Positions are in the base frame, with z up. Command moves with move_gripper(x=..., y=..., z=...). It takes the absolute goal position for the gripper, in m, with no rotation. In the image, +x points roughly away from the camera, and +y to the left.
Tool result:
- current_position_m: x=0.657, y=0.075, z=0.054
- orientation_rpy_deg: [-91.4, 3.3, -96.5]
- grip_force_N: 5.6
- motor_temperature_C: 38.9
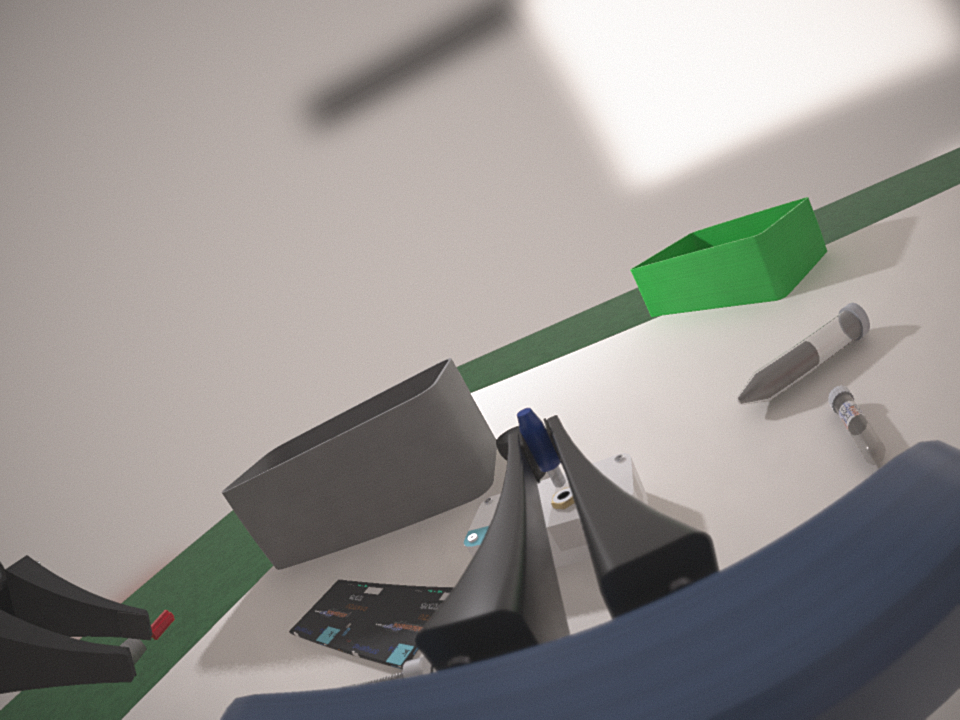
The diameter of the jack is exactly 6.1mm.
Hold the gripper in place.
move_gripper(x=0.657, y=0.075, z=0.054)
